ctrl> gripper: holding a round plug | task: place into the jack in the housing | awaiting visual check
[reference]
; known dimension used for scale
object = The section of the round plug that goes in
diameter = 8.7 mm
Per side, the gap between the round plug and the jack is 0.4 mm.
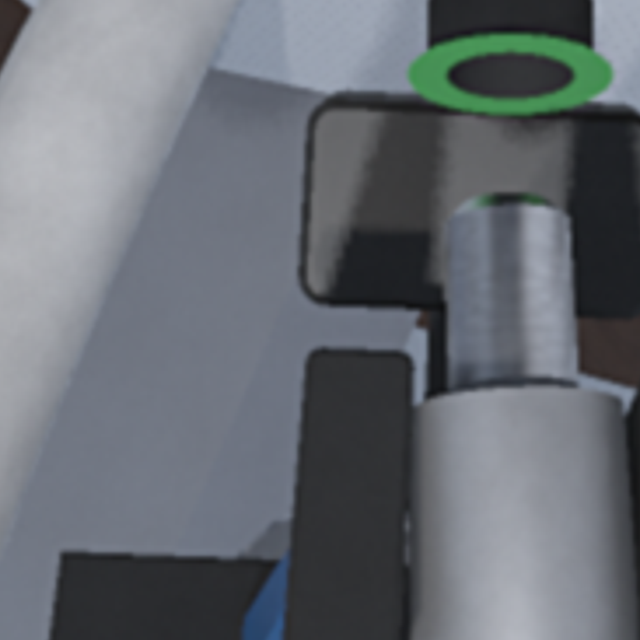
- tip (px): (505, 204)
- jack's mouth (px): (510, 75)
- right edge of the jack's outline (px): (575, 76)
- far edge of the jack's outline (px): (510, 99)
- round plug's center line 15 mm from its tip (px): (515, 424)
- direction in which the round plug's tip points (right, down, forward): [-0.05, -0.89, 0.45]
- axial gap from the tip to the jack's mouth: 9.6 mm
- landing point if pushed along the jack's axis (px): (505, 76)
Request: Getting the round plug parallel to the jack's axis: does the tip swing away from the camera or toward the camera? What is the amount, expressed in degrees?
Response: away, 2°
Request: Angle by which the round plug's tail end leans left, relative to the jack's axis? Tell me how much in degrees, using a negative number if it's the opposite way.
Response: -3
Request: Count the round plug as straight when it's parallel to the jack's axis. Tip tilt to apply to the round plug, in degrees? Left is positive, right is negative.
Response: -3°
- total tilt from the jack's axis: 3°
